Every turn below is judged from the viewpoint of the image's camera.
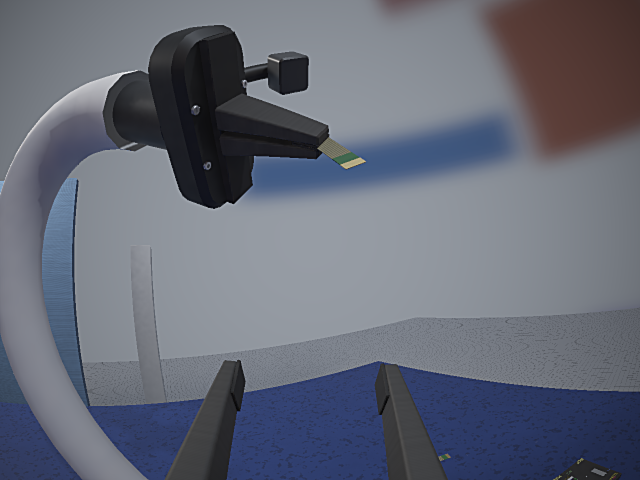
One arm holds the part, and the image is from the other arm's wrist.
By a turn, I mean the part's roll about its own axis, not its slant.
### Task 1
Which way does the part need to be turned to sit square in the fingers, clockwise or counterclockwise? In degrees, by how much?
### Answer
0°
